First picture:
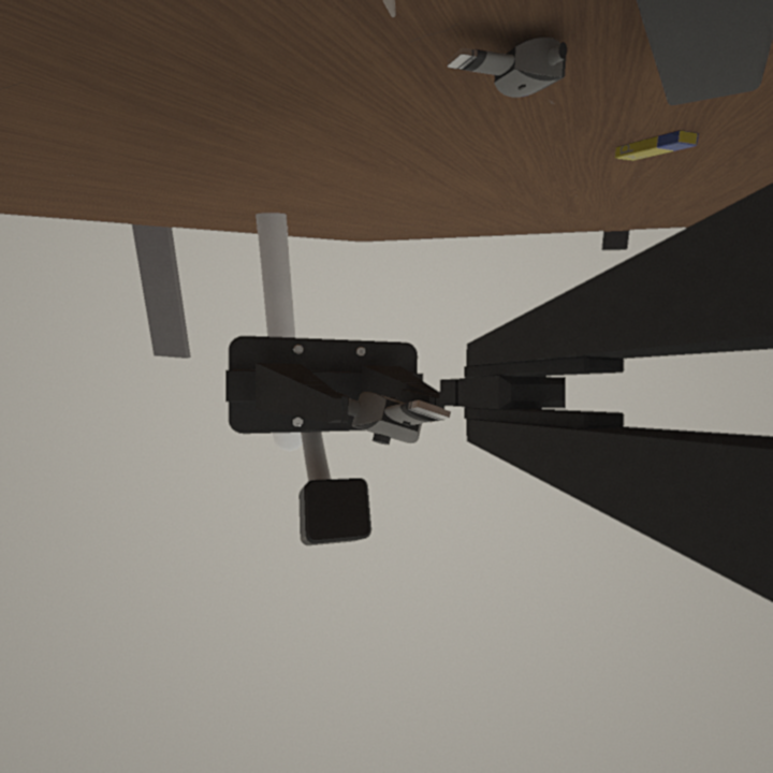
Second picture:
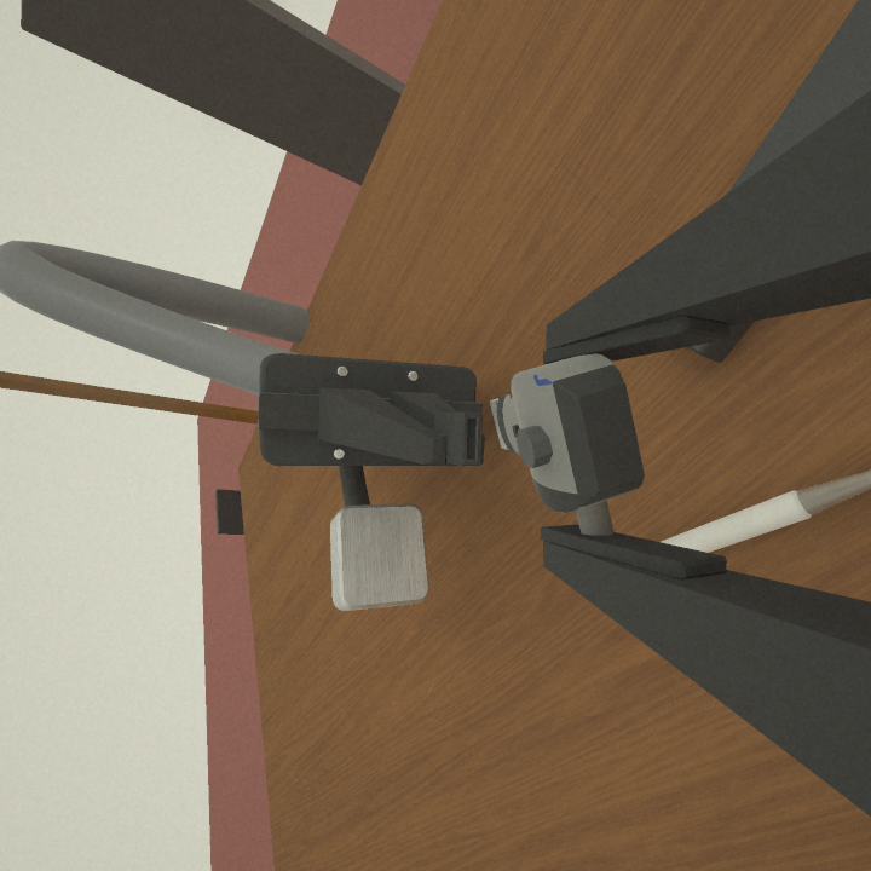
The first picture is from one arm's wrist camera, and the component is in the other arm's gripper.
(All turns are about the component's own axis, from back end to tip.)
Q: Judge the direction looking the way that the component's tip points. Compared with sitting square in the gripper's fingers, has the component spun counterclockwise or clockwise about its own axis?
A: Counterclockwise
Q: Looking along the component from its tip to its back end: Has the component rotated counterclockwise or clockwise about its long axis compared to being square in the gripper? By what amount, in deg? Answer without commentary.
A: Clockwise, 17.0 degrees
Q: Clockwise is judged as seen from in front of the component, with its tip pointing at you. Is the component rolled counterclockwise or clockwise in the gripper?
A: Clockwise
